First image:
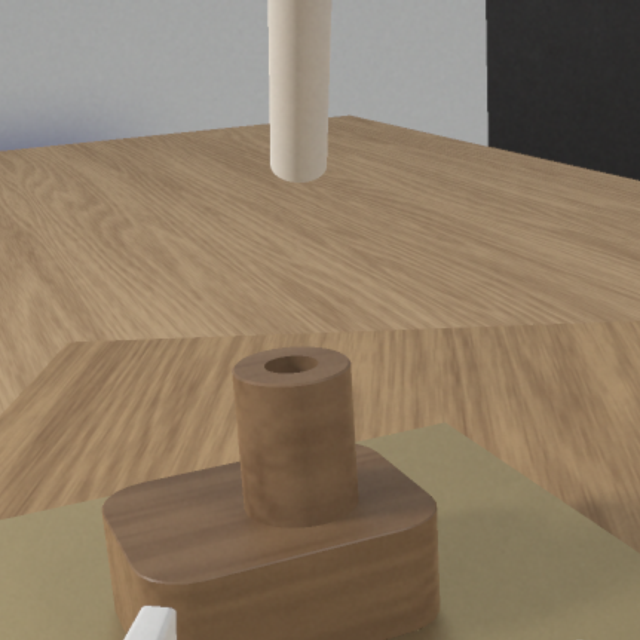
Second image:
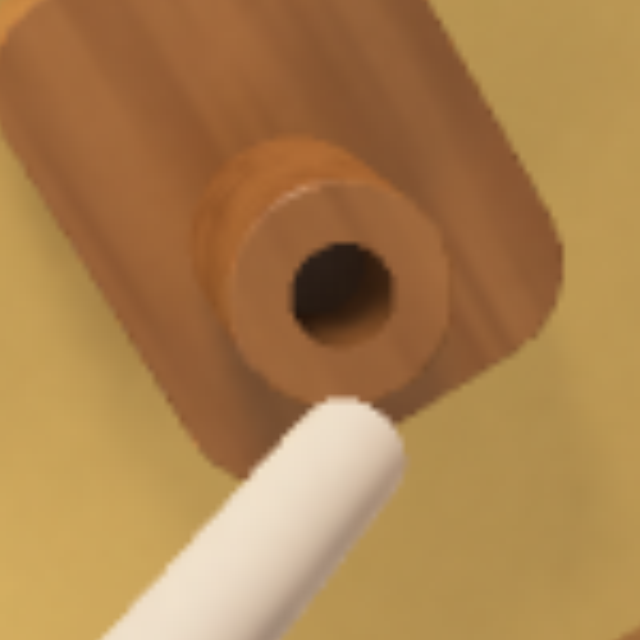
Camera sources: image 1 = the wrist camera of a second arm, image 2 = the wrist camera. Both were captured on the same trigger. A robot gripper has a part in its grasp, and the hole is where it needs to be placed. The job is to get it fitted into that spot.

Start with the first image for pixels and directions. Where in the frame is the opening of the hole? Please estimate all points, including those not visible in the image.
(291, 364)
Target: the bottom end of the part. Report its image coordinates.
(298, 164)
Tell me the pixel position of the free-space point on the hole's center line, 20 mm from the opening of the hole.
(283, 254)
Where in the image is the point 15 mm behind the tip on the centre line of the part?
(299, 86)
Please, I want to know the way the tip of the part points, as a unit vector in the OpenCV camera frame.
[-0.04, 0.67, 0.74]
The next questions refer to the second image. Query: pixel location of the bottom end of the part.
(349, 454)
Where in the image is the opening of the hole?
(342, 295)
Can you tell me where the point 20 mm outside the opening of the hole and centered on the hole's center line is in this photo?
(386, 344)
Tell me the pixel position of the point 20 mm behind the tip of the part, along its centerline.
(258, 563)
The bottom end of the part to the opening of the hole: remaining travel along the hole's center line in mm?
36.1 mm
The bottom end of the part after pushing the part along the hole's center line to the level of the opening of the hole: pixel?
(275, 350)
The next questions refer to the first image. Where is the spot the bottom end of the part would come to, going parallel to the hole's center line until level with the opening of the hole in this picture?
(313, 375)
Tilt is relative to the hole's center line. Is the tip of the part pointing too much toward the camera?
No
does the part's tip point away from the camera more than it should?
yes
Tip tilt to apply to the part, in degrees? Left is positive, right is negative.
-3.2°
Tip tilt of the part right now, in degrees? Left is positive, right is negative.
+3.2°
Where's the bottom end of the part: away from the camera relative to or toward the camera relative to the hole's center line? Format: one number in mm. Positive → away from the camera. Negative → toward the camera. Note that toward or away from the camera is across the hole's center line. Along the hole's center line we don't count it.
-6.9
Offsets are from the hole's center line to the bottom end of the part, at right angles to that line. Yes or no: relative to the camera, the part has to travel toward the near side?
No
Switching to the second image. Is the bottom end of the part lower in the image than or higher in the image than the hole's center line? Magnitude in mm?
5.1 mm lower
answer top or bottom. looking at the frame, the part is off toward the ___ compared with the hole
bottom
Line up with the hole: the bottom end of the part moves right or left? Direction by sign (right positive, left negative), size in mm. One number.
+5.9
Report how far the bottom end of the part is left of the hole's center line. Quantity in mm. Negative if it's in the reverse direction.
+5.9
